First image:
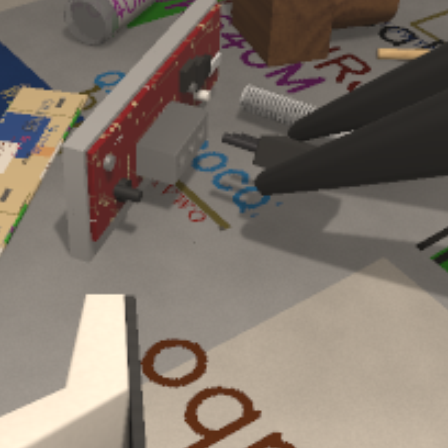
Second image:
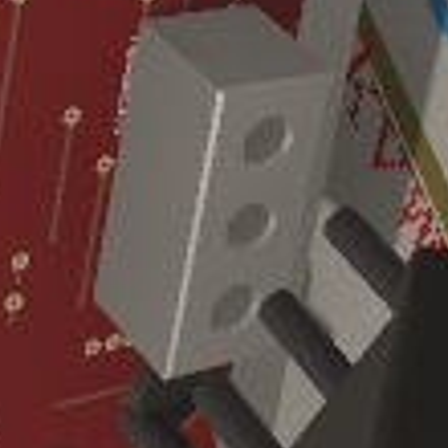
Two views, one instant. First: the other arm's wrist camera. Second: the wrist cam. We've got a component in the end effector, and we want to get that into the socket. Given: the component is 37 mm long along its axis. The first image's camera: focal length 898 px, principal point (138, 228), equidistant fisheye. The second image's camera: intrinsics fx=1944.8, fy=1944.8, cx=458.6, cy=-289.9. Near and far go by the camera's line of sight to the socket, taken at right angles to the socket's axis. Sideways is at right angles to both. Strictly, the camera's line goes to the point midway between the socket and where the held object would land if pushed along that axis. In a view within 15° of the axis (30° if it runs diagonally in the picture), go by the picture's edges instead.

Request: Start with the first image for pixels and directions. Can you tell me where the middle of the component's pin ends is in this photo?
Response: (232, 137)

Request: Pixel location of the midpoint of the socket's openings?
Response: (192, 146)

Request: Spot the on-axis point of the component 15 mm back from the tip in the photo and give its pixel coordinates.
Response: (277, 152)

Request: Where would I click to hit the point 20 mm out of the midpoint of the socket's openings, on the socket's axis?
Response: (251, 162)

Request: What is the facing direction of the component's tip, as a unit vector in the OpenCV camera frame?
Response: [-0.87, -0.32, 0.38]

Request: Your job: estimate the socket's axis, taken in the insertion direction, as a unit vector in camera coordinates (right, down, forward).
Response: [-0.91, -0.27, 0.32]

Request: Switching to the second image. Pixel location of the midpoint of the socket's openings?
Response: (251, 227)

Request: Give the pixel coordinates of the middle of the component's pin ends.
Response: (275, 305)

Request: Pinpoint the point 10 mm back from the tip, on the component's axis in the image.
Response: (346, 390)

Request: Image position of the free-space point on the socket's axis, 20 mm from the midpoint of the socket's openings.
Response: (388, 362)

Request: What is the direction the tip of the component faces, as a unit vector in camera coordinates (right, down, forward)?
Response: [-0.59, -0.41, 0.70]

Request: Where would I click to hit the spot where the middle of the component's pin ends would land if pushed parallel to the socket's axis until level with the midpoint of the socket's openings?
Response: (192, 221)

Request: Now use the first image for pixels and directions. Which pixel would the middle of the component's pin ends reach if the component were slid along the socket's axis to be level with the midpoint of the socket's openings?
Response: (194, 127)

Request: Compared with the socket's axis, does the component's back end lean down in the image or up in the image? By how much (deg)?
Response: down, 3°

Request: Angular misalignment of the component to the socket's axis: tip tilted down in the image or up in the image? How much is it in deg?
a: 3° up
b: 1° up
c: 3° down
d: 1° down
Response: a

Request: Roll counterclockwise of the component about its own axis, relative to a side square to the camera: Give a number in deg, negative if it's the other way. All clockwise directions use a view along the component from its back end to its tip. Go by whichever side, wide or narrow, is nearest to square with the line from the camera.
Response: 5

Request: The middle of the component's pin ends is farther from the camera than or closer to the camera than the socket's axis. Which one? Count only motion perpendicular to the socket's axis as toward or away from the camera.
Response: closer

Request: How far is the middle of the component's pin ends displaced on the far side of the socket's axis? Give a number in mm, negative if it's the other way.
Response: -2.2

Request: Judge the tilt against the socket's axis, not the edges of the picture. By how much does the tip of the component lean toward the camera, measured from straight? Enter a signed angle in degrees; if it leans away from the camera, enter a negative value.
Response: -4°

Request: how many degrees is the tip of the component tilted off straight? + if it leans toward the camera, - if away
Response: -4°

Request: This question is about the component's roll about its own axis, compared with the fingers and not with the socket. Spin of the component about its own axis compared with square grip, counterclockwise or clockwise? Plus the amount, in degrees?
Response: clockwise, 32°

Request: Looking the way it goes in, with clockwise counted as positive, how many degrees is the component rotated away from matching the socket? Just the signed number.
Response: +32

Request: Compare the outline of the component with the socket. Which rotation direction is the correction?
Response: Counterclockwise
